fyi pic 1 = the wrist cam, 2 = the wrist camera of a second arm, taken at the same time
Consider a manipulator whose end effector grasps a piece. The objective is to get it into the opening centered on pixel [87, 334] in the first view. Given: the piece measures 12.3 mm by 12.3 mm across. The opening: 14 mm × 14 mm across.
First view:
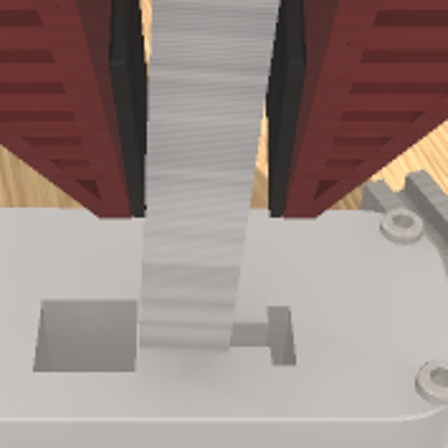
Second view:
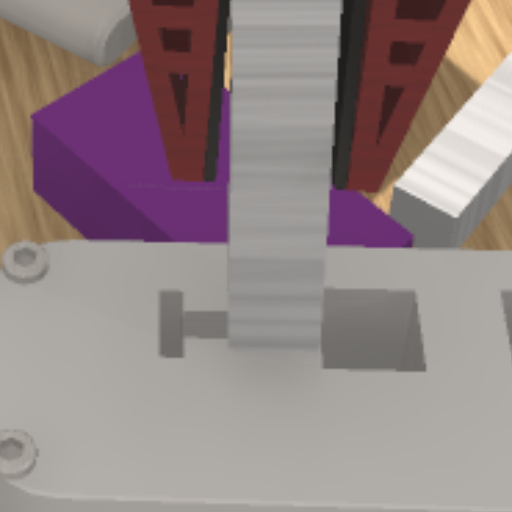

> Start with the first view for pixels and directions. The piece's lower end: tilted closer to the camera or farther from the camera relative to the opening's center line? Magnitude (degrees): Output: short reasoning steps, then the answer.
If it were straight, the piece would be seen about 44° from end-on
It's seen about 39° from end-on
Its top leans 44 - 39 = 5° closer to the camera, so its lower end points farther from the camera
Answer: farther, 5°
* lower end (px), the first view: [184, 315]
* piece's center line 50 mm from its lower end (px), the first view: [211, 17]
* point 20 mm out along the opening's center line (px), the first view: [79, 228]
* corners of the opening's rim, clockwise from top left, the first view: [42, 299], [138, 299], [135, 372], [32, 372]
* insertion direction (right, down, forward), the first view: [-0.03, 0.74, 0.67]
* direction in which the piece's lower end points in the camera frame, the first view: [-0.07, 0.68, 0.73]
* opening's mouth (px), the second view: [370, 328]
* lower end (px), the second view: [272, 317]
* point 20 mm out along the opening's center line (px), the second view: [387, 235]
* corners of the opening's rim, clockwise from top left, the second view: [316, 287], [415, 290], [426, 371], [323, 368]
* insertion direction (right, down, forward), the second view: [0.01, 0.74, 0.68]
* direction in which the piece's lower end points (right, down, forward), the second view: [0.05, 0.79, 0.61]
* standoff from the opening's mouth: 3.0 mm
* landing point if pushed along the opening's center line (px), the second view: [271, 330]
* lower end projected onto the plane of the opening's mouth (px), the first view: [184, 330]

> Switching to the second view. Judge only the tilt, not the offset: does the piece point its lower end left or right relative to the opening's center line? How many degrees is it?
right, 3°
